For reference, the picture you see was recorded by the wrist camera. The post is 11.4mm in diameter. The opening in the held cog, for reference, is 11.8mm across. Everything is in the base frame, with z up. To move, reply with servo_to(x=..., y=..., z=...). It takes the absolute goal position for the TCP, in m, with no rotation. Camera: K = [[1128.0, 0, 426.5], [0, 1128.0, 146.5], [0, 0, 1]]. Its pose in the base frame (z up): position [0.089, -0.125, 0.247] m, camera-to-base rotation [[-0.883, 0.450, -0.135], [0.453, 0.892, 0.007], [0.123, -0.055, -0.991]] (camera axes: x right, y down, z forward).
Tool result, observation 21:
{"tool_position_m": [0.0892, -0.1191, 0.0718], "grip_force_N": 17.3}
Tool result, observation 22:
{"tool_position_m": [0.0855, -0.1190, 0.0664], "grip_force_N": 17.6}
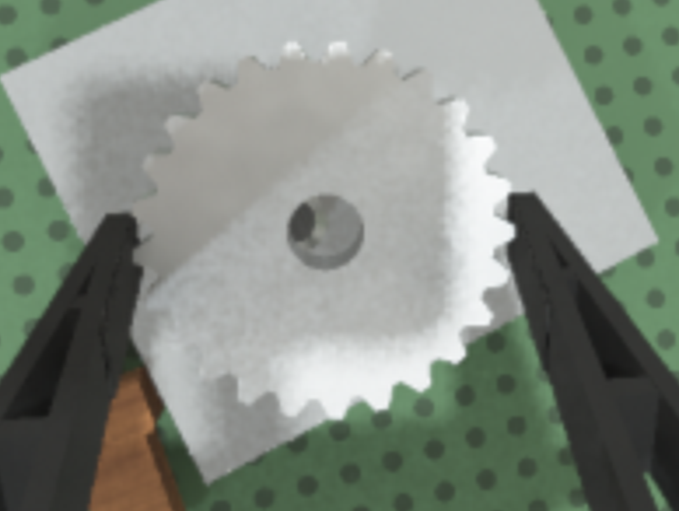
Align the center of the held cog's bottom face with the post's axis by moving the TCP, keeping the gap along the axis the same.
servo_to(x=0.0900, y=-0.1212, z=0.0664)
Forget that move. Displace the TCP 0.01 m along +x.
servo_to(x=0.0955, y=-0.1190, z=0.0664)
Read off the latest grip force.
17.6 N
